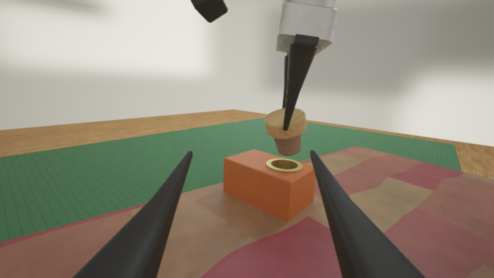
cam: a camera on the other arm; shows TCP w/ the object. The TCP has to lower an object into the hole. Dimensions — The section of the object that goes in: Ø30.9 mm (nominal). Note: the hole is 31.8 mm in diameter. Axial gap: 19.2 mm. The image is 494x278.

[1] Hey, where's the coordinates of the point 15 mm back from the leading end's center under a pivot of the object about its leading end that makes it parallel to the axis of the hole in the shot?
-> x=290, y=136
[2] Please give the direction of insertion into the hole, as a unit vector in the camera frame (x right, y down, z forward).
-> [-0.04, 0.97, 0.24]
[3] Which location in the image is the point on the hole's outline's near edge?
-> x=283, y=169
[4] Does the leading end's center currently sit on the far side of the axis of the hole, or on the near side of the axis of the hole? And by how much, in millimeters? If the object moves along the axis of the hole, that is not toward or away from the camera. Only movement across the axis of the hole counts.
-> Hard to tell from this view: somewhere between 11.0 mm to the near side and 3.0 mm to the far side. I'd look again from closer, or from another side.
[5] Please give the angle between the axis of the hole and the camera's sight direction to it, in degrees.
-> 70 degrees
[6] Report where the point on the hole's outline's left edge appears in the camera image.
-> x=271, y=162
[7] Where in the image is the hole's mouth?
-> x=284, y=164
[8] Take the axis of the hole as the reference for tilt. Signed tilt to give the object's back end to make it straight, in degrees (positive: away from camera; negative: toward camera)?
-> +19°
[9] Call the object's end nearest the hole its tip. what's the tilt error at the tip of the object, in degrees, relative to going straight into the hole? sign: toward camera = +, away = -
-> -19°
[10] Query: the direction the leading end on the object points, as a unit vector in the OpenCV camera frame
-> [0.20, 0.84, 0.50]
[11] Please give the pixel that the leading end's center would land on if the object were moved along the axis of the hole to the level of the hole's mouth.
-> x=287, y=165
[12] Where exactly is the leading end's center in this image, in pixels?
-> x=289, y=149
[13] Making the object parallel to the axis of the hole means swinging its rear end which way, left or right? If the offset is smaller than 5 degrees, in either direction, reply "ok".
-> right
